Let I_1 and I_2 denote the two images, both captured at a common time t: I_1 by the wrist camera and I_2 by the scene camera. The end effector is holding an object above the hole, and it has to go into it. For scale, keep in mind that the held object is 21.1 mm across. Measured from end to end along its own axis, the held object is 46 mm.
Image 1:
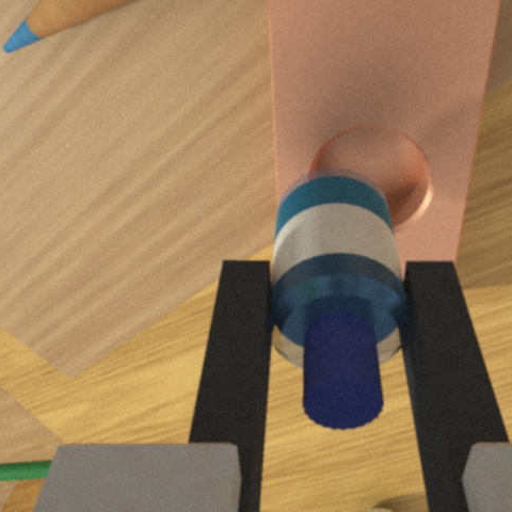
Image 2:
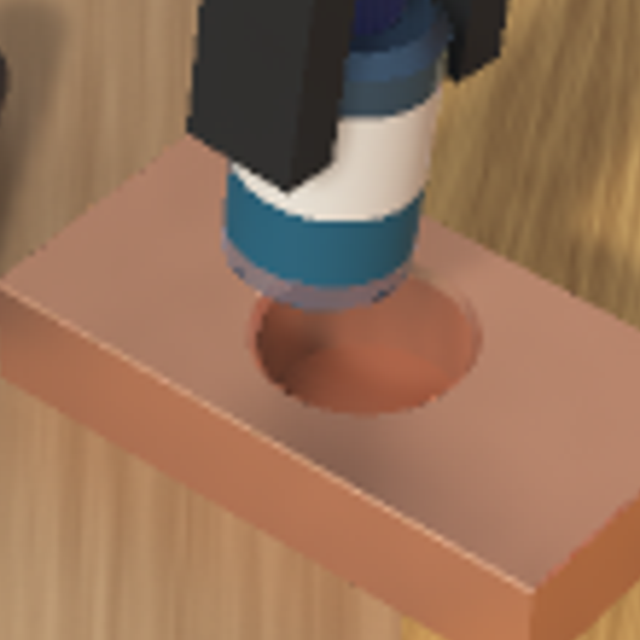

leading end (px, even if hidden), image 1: [332, 211]
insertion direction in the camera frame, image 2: [0.00, 0.63, 0.78]
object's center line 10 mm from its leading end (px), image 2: [325, 188]
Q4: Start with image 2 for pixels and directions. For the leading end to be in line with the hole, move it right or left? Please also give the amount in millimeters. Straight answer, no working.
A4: 5.6 mm right
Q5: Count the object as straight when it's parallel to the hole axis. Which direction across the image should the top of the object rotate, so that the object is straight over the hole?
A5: Left
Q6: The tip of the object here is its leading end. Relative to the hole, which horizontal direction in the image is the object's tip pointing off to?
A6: Left
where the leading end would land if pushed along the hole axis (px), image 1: [337, 177]
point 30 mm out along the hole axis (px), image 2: [368, 124]
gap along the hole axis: 14.6 mm
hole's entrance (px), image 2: [364, 333]
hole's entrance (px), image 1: [370, 185]
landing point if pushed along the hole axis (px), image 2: [314, 360]
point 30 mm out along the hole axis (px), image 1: [367, 266]
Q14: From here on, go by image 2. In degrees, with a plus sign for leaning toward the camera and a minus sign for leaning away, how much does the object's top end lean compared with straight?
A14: -2.5°
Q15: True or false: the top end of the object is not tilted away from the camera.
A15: False
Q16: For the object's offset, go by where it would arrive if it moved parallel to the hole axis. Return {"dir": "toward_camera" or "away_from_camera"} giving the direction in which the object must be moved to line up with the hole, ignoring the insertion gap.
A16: {"dir": "away_from_camera"}
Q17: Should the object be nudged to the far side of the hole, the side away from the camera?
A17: Yes
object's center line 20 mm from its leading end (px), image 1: [336, 278]
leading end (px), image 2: [315, 261]
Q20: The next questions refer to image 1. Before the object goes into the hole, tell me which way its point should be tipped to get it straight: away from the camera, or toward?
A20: Away
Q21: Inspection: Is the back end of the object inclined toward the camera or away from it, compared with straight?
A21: The back end is inclined 3.0° away from the camera.
